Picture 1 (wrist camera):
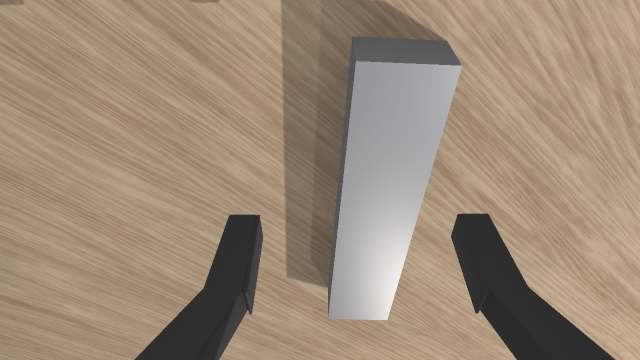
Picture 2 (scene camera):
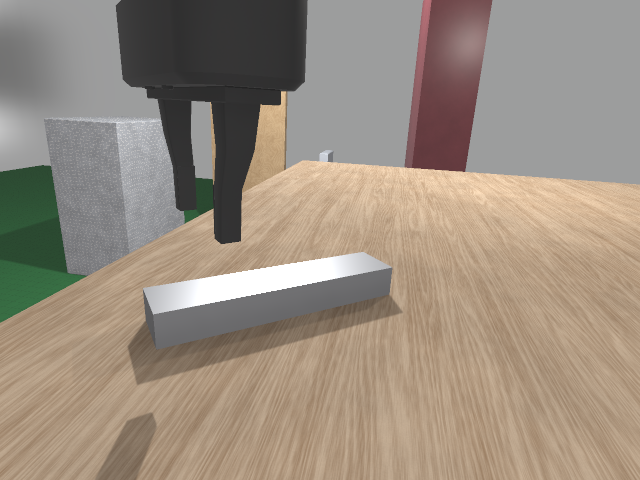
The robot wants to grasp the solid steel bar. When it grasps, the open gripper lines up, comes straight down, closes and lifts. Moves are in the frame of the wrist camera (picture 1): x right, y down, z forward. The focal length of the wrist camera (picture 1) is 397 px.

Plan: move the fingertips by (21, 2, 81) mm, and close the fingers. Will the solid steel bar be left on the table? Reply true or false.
false
